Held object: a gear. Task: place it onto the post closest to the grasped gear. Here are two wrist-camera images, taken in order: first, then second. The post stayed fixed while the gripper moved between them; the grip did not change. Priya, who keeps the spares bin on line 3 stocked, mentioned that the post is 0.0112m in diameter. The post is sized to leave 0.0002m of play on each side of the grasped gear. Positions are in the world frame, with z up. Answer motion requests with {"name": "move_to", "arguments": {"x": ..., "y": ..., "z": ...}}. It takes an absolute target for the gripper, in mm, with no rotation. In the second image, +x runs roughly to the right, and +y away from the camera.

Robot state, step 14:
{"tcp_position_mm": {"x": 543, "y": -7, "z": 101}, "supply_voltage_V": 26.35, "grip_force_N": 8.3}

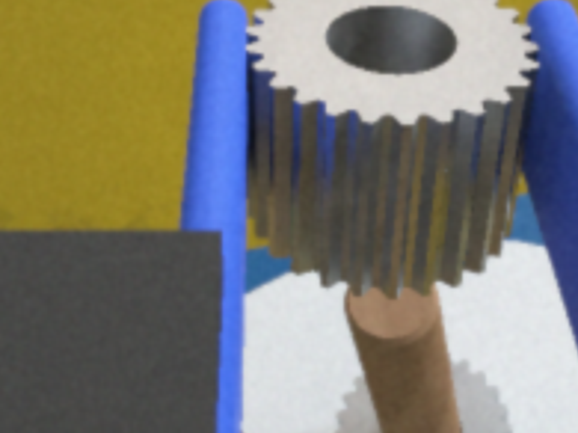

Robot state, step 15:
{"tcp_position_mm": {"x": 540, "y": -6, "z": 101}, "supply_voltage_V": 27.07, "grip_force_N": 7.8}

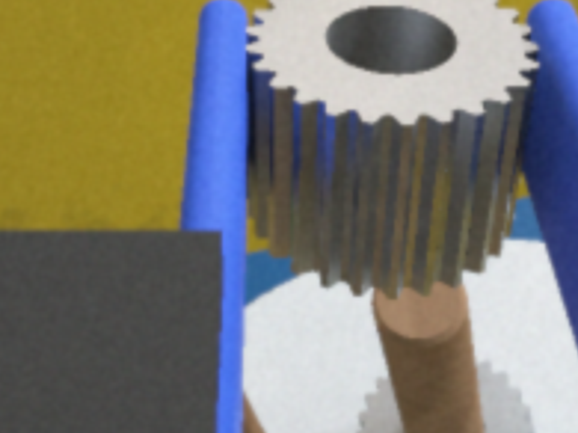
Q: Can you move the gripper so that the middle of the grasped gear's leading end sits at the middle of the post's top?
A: {"name": "move_to", "arguments": {"x": 542, "y": -4, "z": 76}}

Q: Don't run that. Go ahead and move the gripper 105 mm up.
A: {"name": "move_to", "arguments": {"x": 540, "y": -6, "z": 206}}
